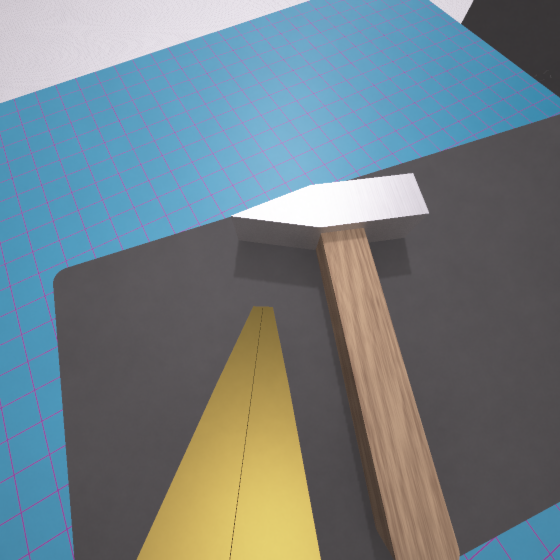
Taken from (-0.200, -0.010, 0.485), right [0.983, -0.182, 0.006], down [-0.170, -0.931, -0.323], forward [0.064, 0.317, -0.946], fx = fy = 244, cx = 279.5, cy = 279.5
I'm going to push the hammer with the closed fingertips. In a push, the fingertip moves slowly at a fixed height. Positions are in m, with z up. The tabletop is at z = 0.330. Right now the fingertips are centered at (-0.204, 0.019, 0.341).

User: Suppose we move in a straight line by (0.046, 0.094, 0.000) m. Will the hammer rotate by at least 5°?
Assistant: Yes.
